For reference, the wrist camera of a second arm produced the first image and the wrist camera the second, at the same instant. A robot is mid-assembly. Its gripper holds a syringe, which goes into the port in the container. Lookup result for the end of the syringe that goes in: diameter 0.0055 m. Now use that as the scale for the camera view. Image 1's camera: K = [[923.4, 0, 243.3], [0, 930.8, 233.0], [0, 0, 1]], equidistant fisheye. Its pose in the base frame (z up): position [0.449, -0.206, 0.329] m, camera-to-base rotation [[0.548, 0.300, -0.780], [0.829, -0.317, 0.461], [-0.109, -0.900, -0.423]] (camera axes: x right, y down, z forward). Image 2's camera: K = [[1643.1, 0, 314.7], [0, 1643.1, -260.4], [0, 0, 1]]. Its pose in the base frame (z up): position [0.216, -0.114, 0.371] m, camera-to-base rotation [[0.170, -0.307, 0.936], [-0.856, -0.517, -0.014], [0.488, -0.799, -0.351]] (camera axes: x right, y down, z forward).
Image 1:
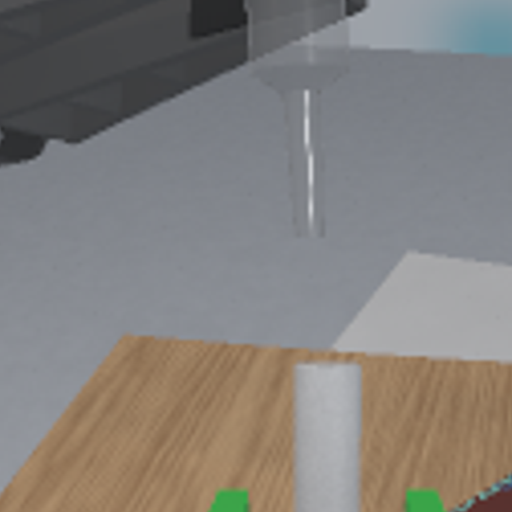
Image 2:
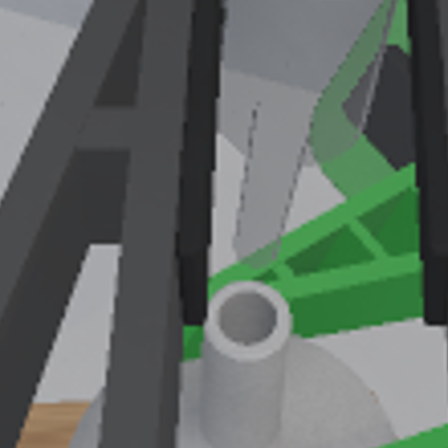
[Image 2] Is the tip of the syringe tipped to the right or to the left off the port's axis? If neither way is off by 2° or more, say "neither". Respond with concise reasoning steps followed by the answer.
Tip at (255, 248)
30 mm back along its center line: (296, 54)
If it were straight, that would be at (269, 52)
The difference has a component of 26.7 px to the right
At about 11.55 px/mm, that's 26.7 / 11.55 = 2.3 mm
Its rear end leans asin(2.3 / 30) = 4° that way, so its tip points to the left
So: Left
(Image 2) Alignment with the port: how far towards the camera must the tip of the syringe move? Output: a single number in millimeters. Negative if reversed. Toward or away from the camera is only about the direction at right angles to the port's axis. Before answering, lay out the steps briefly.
Image 2: tip at (255, 248), port at (247, 317)
Image 1: tip at (309, 237), port at (327, 363)
Let g be the gap along the axis, d the offset away from image 2's camera, and s the offset to the right in image 2
s ≈ 0.3 mm
In image 2 it looks 6.5 mm out along the axis: 0.51 g + 0.86 d = 6.5
In image 1 it looks 17.9 mm out along the axis: 1.0 g - 0.04 d - 0.05 s = 17.9
Solving: g = 17.8 mm, d = -3.0 mm
So: -3.0
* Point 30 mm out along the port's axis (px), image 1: (326, 150)
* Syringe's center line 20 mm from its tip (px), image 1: (301, 98)
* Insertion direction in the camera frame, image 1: [0.00, 1.00, -0.07]
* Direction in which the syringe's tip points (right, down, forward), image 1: [0.05, 1.00, -0.01]
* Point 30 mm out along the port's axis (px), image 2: (259, 148)
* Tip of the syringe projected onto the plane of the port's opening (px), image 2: (248, 344)
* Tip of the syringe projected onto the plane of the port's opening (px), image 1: (309, 362)
